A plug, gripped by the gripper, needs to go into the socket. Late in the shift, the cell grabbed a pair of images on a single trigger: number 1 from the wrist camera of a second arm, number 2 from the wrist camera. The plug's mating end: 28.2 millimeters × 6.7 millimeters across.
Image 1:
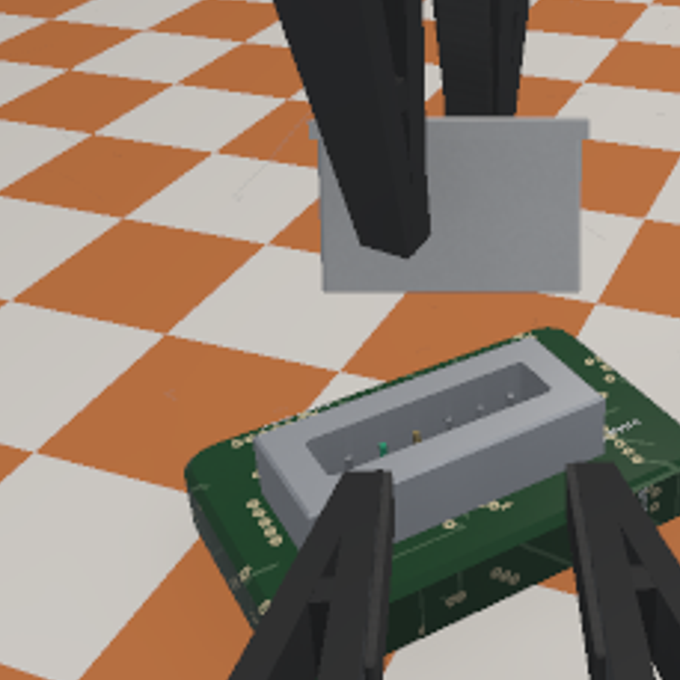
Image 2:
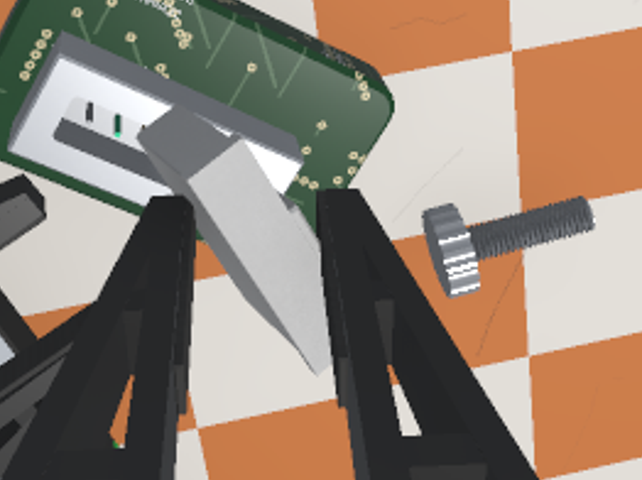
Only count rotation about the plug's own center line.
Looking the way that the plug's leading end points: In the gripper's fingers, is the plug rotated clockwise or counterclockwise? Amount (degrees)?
29 deg counterclockwise
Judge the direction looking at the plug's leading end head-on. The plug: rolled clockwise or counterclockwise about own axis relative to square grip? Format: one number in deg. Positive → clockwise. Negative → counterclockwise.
29
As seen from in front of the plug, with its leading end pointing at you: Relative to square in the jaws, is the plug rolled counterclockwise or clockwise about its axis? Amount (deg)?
29 deg clockwise
